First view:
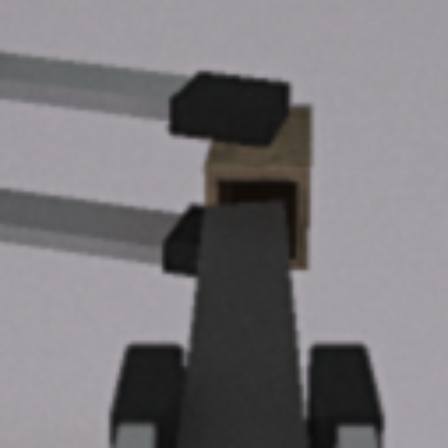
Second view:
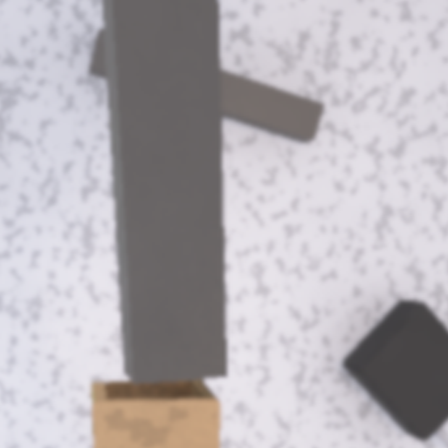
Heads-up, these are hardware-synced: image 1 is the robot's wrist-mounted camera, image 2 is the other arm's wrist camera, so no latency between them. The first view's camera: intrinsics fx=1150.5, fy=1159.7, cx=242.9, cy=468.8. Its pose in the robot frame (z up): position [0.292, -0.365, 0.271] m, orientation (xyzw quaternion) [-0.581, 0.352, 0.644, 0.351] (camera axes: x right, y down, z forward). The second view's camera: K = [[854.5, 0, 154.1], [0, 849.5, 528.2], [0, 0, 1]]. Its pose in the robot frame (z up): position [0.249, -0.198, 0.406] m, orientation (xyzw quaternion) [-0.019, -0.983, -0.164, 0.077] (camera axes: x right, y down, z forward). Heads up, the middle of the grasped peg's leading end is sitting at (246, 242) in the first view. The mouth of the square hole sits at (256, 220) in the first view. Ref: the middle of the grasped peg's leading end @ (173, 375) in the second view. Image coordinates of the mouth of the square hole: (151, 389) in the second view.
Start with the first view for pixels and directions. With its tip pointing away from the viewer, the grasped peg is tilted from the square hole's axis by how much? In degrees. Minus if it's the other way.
2

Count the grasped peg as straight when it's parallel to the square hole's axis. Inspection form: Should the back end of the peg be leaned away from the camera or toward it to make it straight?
The back end should be leaned 2° away from the camera.

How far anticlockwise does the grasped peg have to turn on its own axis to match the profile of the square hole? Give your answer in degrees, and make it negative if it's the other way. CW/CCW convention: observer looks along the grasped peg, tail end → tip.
-3

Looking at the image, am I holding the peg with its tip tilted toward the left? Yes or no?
Yes

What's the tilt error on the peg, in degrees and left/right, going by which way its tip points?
3° left

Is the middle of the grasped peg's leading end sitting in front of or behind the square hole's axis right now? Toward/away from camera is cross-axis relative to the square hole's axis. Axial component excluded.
Behind

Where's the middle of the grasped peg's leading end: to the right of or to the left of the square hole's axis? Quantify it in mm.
Left, 1 mm

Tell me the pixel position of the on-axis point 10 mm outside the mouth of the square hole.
(254, 240)

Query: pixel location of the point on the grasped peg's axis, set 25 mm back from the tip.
(246, 293)

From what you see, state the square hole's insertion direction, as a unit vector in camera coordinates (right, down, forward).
[0.06, -0.51, 0.86]

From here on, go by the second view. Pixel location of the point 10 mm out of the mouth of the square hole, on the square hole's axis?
(150, 320)

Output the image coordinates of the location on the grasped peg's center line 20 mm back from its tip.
(167, 230)

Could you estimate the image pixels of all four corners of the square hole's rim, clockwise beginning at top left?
(104, 382), (192, 380), (203, 397), (106, 399)

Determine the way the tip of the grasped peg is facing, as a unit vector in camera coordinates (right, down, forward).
[0.05, 0.96, 0.29]

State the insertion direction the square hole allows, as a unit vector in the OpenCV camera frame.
[0.01, 0.94, 0.34]

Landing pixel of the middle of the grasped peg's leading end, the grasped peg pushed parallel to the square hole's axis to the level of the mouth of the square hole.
(173, 391)

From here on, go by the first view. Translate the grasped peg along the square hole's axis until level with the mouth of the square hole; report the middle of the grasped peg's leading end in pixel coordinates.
(247, 237)

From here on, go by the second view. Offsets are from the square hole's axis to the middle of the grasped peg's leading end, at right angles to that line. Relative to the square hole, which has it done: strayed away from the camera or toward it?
toward
